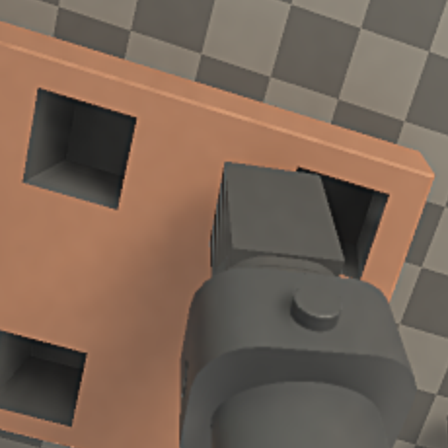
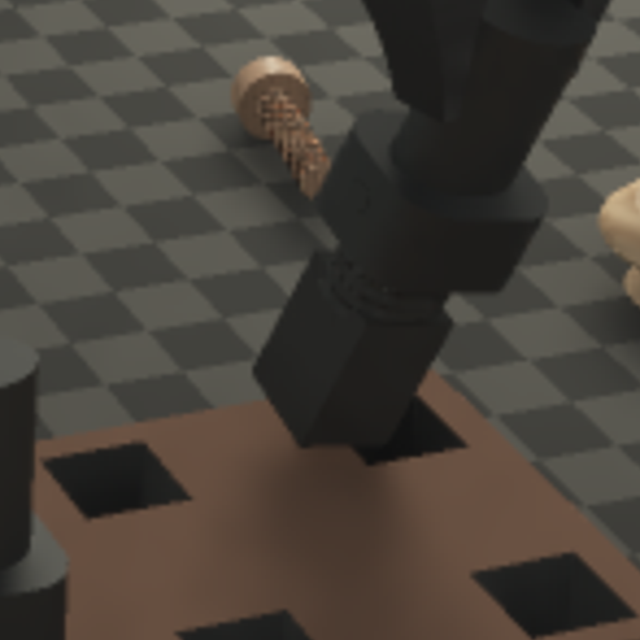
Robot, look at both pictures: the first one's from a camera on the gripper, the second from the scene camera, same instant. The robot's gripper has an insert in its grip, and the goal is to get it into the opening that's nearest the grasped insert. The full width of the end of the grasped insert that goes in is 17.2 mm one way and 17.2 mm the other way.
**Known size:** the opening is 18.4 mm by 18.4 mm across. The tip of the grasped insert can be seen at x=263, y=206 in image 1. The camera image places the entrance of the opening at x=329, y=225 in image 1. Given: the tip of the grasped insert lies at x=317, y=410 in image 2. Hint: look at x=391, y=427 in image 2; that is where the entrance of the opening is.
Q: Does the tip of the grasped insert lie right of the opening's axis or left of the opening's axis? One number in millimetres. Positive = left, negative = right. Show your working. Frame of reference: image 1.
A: Tip at x=263, y=206, opening at x=329, y=225
Gap along the axis ≈ 5.2 mm
Pushed straight in, it lands at x=265, y=200
Its miss has a component of 63.8 px left
Scale that way ≈ 5.19 px/mm
Offset = 63.8 / 5.19 = 12.3 mm
So: 12.3

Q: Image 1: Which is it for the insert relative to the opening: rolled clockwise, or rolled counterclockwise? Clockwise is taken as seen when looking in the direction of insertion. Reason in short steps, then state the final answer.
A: Across its tip, its midline runs from x=219, y=200 to x=305, y=212
Matched to the opening, that would run from x=219, y=198 to x=305, y=214
So it's rolled about 4° counterclockwise
So: counterclockwise

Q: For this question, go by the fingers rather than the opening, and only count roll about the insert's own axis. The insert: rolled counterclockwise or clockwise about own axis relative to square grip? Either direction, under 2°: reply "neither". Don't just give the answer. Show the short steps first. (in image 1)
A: Across its tip, its midline runs from x=219, y=200 to x=305, y=212
Square in the fingers, that would run from x=218, y=209 to x=307, y=203
So it's rolled about 14° clockwise
So: clockwise

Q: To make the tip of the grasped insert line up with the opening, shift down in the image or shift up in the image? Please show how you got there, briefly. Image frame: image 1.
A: Tip at x=263, y=206, opening at x=329, y=225
Gap along the axis ≈ 5.2 mm
Pushed straight in, it lands at x=265, y=200
Its miss has a component of 25.0 px up in the image
Scale that way ≈ 5.04 px/mm
Offset = 25.0 / 5.04 = 5.0 mm
So: down

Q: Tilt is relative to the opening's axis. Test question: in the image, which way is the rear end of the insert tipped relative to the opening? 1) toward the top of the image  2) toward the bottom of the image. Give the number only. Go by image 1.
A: 2

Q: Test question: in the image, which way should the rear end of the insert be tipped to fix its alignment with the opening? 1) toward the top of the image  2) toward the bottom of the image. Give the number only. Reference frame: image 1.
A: 1

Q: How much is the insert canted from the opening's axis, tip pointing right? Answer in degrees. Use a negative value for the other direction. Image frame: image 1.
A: -9
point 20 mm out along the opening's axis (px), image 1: x=329, y=257
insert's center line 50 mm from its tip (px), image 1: x=295, y=409
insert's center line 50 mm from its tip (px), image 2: x=445, y=175
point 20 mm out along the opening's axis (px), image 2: x=400, y=320
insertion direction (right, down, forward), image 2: [0.00, 0.93, 0.38]
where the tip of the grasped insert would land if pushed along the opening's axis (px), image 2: x=315, y=438
